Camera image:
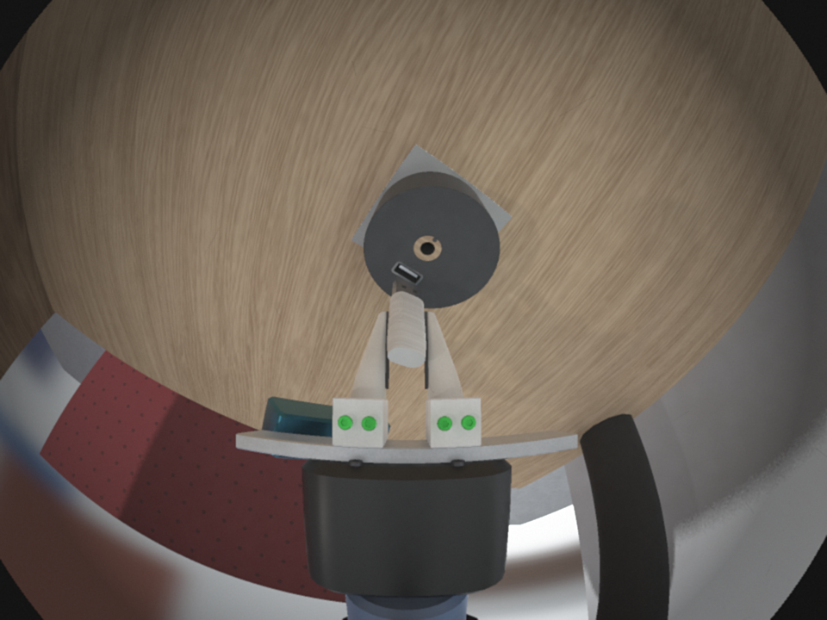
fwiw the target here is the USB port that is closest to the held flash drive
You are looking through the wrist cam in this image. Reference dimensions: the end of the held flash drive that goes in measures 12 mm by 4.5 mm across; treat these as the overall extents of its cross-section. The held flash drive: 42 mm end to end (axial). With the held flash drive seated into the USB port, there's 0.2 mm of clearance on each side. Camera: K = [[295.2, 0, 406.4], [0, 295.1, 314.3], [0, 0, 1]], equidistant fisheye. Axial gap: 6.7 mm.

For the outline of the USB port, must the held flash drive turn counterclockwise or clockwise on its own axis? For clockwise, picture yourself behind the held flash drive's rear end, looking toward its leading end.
Clockwise

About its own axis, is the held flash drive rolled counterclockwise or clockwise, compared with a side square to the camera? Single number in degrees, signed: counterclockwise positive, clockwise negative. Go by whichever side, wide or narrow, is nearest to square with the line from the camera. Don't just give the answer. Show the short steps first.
Across its leading end, its midline runs from [394, 279] to [418, 290]
Square to the camera, that would run from [393, 285] to [420, 285]
So it's rolled about 28° clockwise
Answer: -28

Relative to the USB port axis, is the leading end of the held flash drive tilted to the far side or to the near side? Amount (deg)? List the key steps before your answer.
Leading end at [406, 285]
30 mm back along its center line: [406, 333]
If it were straight, that would be at [402, 329]
The difference has a component of 3.7 px to the far side
At about 2.04 px/mm, that's 3.7 / 2.04 = 1.8 mm
Its rear end leans asin(1.8 / 30) = 3° that way, so its leading end points to the near side
Answer: Near side, 3°

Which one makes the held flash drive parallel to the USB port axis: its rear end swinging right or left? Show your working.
Leading end at [406, 285]
30 mm back along its center line: [406, 333]
If it were straight, that would be at [402, 329]
The difference has a component of 4.2 px right
At about 2.73 px/mm, that's 4.2 / 2.73 = 1.5 mm
Its rear end leans asin(1.5 / 30) = 3° that way, so its leading end points left
Answer: Left

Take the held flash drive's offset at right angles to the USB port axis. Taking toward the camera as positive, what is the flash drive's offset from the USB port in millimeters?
-2.0 mm

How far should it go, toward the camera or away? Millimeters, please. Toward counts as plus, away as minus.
+2.0 mm

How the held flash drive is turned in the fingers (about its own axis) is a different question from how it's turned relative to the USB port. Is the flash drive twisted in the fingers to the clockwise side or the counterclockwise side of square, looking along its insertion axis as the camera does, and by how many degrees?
the clockwise side, 28 degrees

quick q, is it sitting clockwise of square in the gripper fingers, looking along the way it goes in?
yes
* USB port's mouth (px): [407, 273]
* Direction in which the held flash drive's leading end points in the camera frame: [0.00, -0.67, 0.74]
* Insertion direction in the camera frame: [0.05, -0.62, 0.78]
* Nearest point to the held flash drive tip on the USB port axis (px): [406, 281]
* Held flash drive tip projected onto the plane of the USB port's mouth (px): [407, 277]
